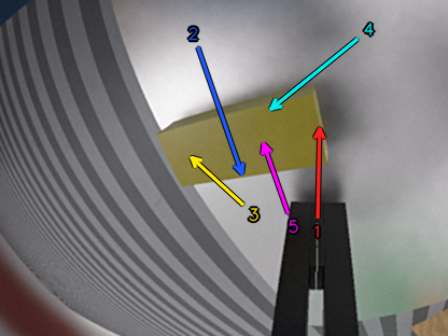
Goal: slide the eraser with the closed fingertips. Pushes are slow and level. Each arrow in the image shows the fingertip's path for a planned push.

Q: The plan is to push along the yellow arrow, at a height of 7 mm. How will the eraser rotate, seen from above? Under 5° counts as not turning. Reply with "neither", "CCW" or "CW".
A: CW
